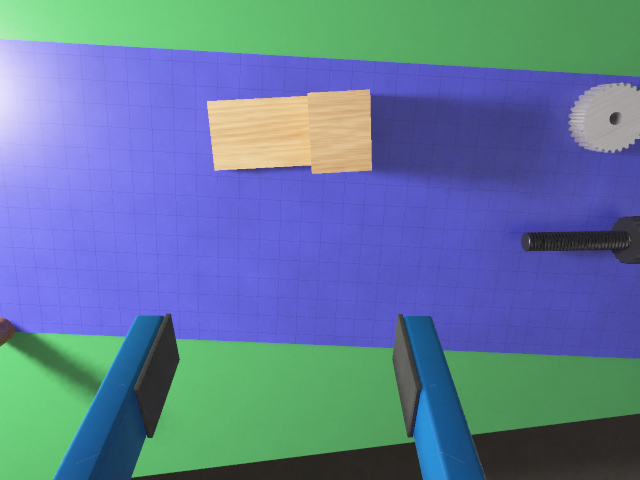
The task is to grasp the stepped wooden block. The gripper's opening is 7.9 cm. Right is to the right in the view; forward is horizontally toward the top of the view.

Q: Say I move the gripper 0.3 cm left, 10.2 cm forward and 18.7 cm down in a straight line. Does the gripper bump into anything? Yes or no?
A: Yes
